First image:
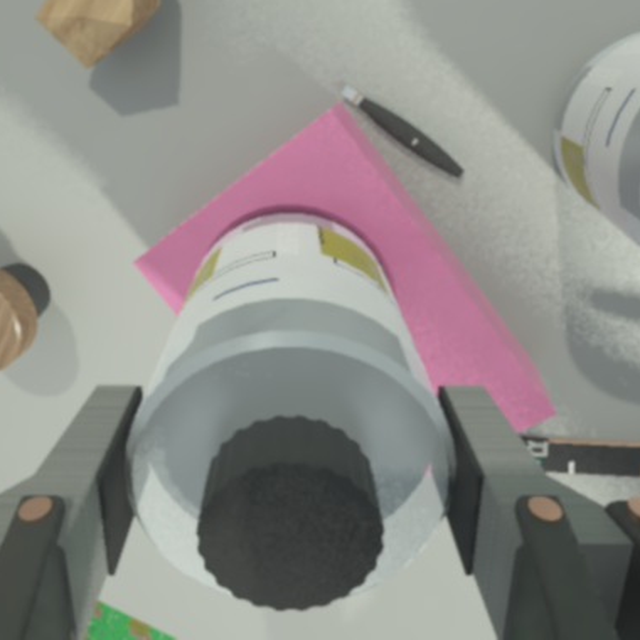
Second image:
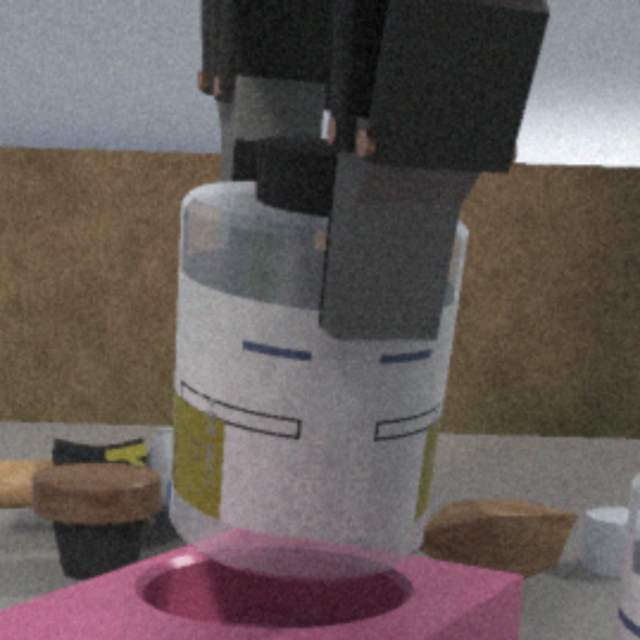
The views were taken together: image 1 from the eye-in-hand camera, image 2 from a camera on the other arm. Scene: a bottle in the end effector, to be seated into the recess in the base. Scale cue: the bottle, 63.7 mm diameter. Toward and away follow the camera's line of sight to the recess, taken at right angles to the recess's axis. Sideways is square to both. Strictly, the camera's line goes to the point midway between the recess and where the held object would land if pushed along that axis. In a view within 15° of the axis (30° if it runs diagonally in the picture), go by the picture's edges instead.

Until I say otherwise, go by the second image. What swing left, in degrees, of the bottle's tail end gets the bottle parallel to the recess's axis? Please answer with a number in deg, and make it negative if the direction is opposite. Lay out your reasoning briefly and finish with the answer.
Leading end at (297, 527)
50 mm back along its center line: (315, 330)
If it were straight, that would be at (300, 323)
The difference has a component of 14.8 px right
At about 4.24 px/mm, that's 14.8 / 4.24 = 3.5 mm
Its tail end leans asin(3.5 / 50) = 4° that way, so its leading end points left
Final answer: 4

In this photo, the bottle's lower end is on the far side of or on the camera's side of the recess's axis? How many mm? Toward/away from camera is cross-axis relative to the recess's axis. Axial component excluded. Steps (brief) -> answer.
The second image: leading end at (297, 527), recess at (274, 583)
The first image: leading end at (290, 306), recess at (294, 301)
Let g be the gap along the axis, d the offset away from the second image's camera, and s the offset to the right in the second image
s ≈ 5.5 mm
In the second image it looks 14.1 mm out along the axis: 0.96 g + 0.29 d = 14.1
In the first image it looks -0.6 mm across the axis (right is positive): -1.0 d - 0.01 s = -0.6
Solving: g = 14.5 mm, d = 0.5 mm
Final answer: far side, 0.5 mm

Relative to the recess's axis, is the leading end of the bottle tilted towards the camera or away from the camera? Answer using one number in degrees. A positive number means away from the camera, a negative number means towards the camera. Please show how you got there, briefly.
If it were straight, the bottle would be seen about 76° from end-on
It's seen about 66° from end-on
Its tail end leans 76 - 66 = 10° towards the camera, so its leading end points away from the camera
Final answer: 10

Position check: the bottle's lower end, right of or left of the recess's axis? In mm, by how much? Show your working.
Leading end at (297, 527), recess at (274, 583)
Gap along the axis ≈ 14.5 mm
Pushed straight in, it lands at (296, 583)
Its miss has a component of 21.5 px right
Scale that way ≈ 3.9 px/mm
Offset = 21.5 / 3.9 = 5.5 mm
Final answer: right, 5.5 mm
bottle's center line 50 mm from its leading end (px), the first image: (290, 398)
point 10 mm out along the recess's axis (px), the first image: (288, 314)
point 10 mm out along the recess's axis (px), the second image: (275, 545)
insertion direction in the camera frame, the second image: [-0.03, 0.95, 0.32]
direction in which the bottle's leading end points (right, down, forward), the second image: [-0.11, 0.88, 0.47]
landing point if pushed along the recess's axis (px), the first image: (297, 287)

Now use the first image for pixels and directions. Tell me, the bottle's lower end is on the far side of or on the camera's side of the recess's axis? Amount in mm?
camera's side, 5.5 mm
